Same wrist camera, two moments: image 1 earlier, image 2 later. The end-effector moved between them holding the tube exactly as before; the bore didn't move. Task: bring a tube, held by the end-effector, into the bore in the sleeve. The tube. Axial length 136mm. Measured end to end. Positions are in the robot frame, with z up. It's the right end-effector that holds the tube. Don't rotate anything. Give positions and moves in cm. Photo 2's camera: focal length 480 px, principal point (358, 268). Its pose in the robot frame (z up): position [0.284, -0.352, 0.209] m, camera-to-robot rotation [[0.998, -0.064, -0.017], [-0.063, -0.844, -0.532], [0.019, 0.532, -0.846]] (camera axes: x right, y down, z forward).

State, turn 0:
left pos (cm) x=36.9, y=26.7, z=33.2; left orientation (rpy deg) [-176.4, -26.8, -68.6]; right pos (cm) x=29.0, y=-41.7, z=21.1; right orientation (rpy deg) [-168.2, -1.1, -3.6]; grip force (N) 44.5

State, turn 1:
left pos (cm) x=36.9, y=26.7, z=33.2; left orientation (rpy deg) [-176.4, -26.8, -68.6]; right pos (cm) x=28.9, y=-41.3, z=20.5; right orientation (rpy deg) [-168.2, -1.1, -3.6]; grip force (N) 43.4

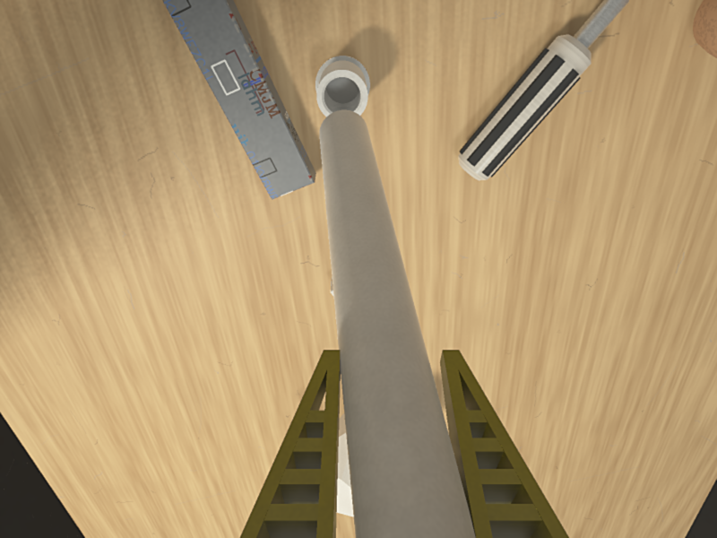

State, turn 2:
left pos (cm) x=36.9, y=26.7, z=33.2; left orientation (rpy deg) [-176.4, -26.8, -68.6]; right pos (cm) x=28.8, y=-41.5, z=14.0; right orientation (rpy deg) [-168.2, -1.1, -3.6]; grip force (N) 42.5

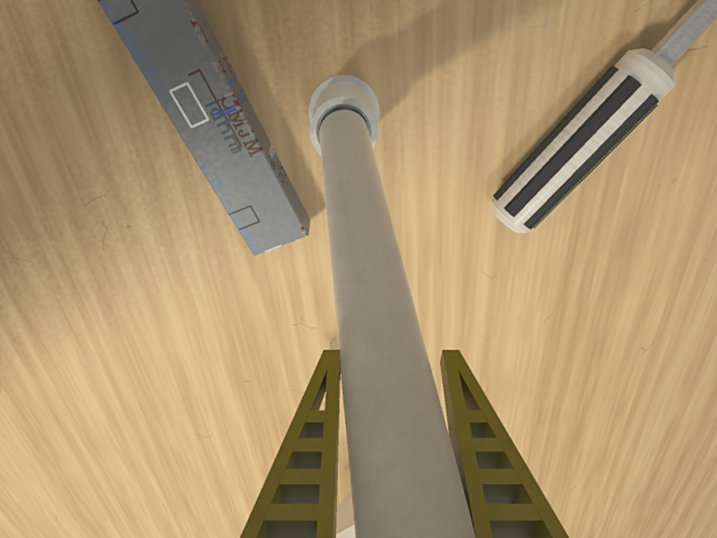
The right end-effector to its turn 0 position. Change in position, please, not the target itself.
x=0.2, y=-0.2, z=7.1
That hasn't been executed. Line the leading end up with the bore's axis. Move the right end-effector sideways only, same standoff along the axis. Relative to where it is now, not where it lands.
x=0.0, y=0.0, z=0.0
